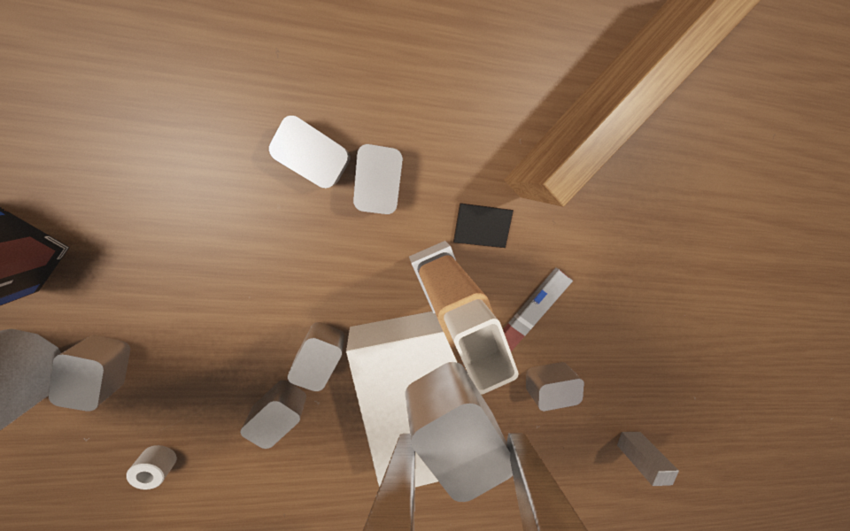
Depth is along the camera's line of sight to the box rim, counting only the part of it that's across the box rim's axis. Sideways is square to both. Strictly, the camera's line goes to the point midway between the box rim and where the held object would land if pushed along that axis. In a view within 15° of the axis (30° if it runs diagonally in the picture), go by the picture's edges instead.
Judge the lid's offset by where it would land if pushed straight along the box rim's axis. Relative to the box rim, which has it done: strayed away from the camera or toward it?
away

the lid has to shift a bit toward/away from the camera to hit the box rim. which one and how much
toward, 10.2 mm

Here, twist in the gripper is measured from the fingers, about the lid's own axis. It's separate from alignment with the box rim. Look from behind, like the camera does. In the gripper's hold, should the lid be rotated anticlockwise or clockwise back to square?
It should be rotated clockwise by 29 degrees.

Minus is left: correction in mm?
23.4 mm

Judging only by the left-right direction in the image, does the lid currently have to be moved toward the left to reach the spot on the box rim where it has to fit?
No

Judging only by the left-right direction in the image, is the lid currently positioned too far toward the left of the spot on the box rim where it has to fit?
Yes

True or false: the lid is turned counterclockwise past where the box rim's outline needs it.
True

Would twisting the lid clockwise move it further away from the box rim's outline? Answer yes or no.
No
